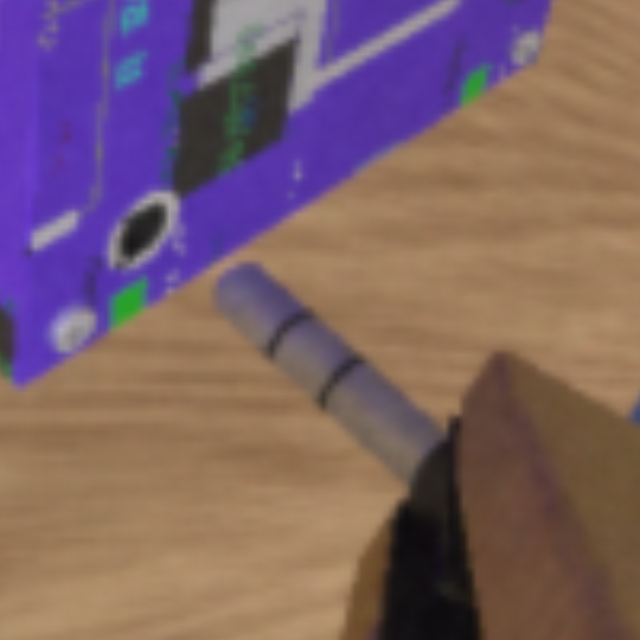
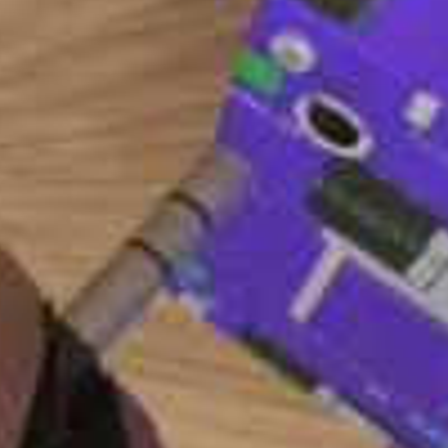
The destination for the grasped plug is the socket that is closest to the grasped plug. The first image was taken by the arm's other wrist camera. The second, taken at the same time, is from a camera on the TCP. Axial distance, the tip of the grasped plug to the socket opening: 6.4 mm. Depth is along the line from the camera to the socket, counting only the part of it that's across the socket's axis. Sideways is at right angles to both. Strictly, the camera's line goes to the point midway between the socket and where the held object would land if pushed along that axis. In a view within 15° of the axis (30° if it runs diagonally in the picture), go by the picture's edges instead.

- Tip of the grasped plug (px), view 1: (230, 281)
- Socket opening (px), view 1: (142, 230)
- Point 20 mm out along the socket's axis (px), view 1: (288, 344)
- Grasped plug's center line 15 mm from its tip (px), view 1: (331, 372)
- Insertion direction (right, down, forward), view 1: [-0.77, -0.49, 0.41]
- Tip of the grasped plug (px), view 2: (237, 161)
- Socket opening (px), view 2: (332, 126)
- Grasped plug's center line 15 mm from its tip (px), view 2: (156, 250)
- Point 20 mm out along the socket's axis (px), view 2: (226, 259)
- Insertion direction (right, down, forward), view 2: [0.63, -0.70, 0.34]
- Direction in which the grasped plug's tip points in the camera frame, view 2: [0.66, -0.66, 0.37]
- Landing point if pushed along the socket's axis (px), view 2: (269, 122)
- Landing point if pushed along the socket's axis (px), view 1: (187, 247)

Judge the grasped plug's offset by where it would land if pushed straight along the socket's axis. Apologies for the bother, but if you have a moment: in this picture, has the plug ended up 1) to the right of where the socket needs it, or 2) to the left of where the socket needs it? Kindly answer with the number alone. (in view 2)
2

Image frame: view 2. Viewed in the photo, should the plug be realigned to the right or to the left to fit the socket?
Right

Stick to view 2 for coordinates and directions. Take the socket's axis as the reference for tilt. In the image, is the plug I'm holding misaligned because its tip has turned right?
Yes

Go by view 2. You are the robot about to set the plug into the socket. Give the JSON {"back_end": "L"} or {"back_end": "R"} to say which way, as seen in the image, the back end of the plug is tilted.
{"back_end": "L"}

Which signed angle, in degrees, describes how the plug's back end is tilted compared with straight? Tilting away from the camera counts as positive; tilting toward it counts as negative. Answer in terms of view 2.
-2.8°

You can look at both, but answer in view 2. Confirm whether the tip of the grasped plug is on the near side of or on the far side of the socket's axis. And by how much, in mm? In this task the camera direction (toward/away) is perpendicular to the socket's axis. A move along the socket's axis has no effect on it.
7 mm to the far side
